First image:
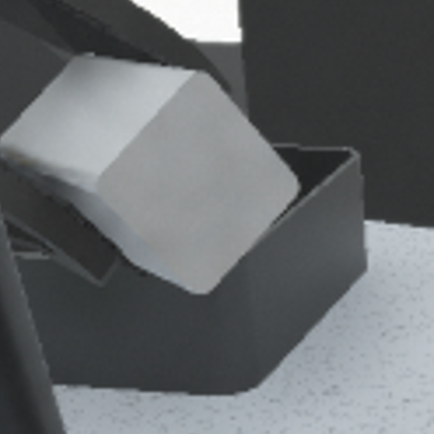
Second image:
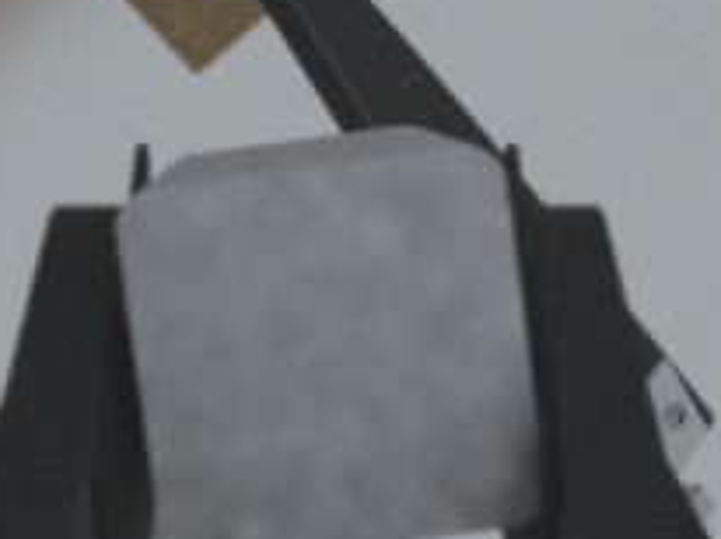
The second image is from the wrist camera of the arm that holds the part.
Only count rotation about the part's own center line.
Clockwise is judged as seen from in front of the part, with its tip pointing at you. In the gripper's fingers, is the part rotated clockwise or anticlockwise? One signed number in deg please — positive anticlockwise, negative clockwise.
-8

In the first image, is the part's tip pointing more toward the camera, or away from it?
Toward
